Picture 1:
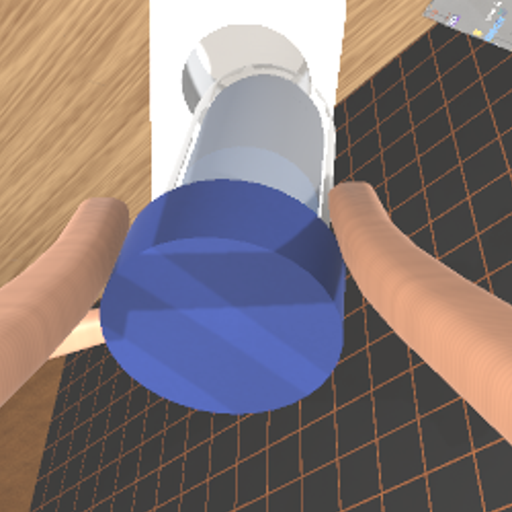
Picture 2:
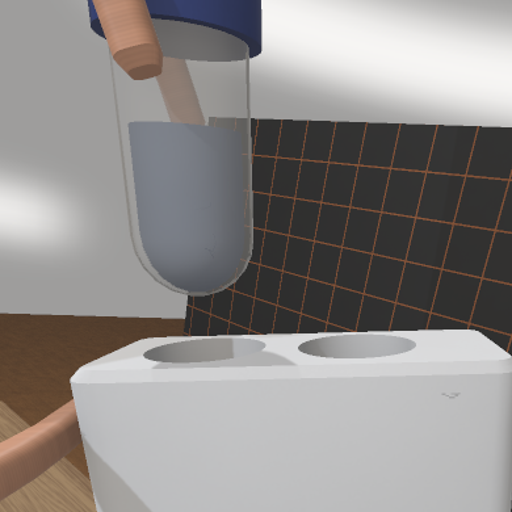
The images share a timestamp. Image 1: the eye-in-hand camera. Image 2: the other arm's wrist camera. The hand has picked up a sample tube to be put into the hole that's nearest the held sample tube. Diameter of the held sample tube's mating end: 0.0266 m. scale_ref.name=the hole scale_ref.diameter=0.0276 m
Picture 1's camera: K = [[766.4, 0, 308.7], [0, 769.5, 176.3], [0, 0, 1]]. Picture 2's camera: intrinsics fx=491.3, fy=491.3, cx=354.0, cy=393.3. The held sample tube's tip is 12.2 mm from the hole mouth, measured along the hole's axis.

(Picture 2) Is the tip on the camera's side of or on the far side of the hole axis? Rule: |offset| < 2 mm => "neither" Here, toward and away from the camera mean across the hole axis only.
Far side
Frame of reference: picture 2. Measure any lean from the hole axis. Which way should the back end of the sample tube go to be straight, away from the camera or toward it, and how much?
Away from the camera, 6 degrees.
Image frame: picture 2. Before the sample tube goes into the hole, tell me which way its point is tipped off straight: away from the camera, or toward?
Away
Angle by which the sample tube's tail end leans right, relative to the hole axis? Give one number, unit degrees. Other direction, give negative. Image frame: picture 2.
3
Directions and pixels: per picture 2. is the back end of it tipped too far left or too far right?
right
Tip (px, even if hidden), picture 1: (270, 102)
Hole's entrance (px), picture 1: (246, 85)
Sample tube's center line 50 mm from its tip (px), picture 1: (234, 270)
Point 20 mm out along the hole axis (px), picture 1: (242, 128)
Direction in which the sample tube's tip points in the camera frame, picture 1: [0.06, -0.56, 0.83]
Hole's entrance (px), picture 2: (206, 348)
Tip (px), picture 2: (197, 293)
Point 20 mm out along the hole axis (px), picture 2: (195, 260)
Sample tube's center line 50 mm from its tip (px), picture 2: (180, 41)
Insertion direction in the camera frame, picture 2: [0.03, 0.95, 0.30]
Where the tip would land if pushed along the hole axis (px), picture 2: (203, 344)
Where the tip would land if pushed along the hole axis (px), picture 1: (271, 78)
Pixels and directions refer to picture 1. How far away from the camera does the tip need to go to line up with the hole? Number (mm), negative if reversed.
2.2
